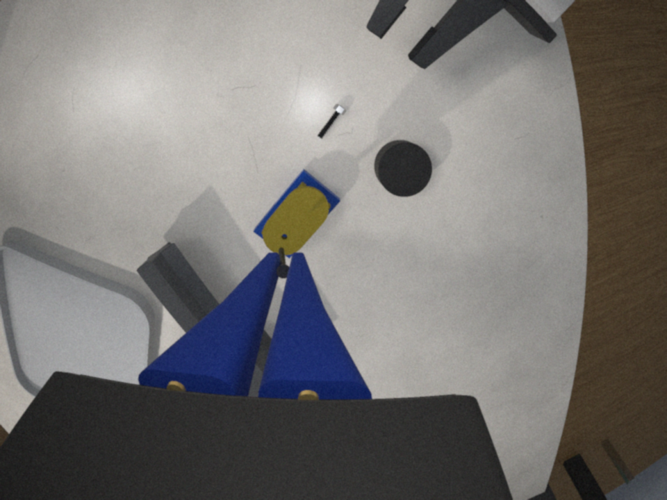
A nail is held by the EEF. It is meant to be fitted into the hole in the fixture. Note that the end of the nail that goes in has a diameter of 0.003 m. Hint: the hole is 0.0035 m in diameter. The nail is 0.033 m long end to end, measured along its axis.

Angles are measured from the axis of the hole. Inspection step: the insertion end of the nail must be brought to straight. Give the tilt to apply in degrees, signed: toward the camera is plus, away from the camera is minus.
4°

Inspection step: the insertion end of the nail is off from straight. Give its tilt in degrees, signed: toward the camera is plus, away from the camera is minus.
-4°

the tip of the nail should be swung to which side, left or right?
right

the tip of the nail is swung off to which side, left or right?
left
